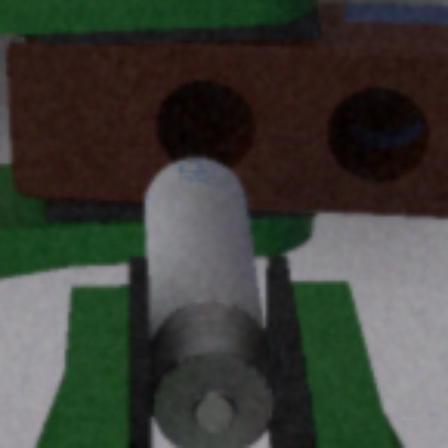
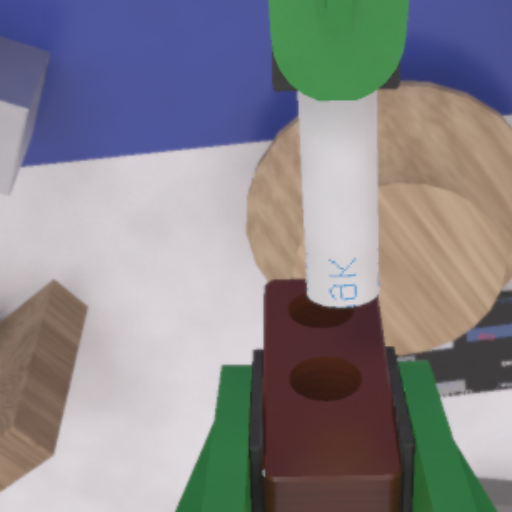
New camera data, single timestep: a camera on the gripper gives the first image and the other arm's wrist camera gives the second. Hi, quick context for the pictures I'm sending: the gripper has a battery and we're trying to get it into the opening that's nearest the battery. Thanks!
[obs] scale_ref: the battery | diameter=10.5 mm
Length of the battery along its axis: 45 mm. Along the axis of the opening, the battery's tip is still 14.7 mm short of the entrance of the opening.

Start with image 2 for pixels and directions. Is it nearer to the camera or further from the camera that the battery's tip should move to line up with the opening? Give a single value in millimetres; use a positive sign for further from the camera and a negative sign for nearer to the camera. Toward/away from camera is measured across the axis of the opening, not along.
-0.9
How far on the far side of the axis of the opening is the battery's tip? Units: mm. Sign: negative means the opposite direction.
0.9
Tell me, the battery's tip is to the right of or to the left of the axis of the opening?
Right
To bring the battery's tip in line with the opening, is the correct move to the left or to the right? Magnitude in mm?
Left, 2.5 mm
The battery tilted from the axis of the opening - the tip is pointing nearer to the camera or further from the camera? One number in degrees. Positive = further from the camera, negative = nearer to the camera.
-10
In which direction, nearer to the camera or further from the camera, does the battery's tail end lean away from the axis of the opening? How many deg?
Further, 10°
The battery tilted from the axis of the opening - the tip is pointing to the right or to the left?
Right
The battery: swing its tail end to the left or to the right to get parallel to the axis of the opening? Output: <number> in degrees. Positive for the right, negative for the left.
2
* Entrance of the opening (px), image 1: (205, 127)
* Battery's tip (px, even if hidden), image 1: (195, 204)
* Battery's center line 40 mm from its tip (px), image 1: (211, 383)
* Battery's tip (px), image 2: (343, 294)
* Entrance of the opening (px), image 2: (325, 378)
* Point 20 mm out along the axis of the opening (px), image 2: (325, 266)
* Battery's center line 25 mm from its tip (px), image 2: (338, 124)
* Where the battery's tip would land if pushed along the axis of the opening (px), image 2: (341, 374)
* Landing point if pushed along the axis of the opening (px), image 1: (212, 149)
